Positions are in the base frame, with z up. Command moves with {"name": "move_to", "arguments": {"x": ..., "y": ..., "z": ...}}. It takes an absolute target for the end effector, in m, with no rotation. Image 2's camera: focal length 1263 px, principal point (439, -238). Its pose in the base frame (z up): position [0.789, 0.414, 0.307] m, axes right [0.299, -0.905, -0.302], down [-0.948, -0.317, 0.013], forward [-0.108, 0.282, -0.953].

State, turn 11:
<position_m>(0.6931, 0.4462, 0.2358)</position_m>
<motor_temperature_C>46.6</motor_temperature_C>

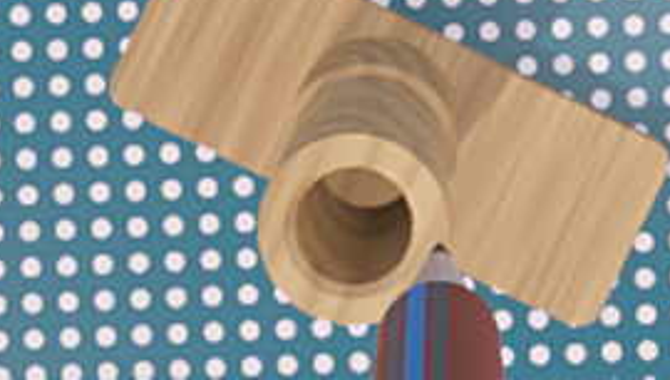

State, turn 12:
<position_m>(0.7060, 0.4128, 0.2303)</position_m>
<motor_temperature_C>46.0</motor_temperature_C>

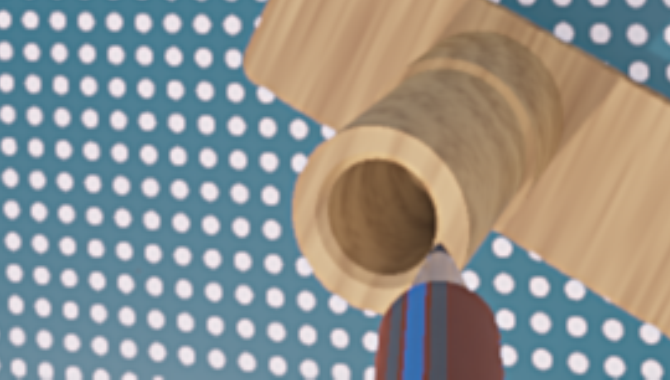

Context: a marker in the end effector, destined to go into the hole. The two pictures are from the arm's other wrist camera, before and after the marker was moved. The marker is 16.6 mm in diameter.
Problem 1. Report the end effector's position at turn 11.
(0.6931, 0.4462, 0.2358)
